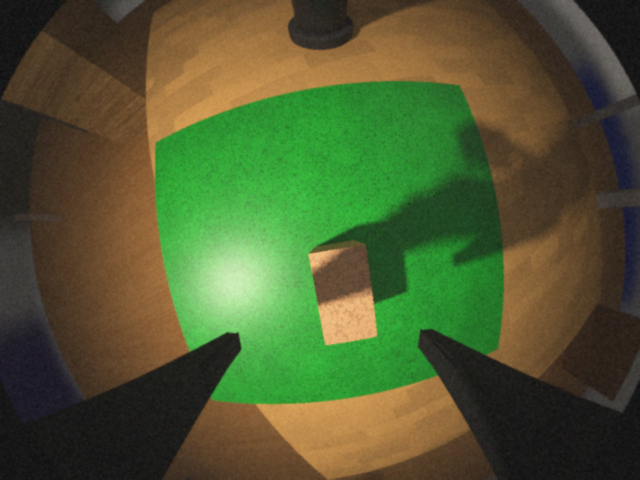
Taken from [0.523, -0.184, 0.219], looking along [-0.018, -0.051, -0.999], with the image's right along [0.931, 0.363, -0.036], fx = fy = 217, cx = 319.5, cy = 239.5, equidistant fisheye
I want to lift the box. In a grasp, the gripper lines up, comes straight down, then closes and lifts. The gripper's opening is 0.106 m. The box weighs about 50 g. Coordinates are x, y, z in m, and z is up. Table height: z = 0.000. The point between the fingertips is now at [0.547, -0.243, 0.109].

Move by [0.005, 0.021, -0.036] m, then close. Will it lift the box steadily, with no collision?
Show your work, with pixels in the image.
Open fingertips: [272, 297] and [418, 293]
Their height above the table: 0.073 m
Way in: clear.
Between the pads: nothing. They close 0.005 m short of it.
Answer: No
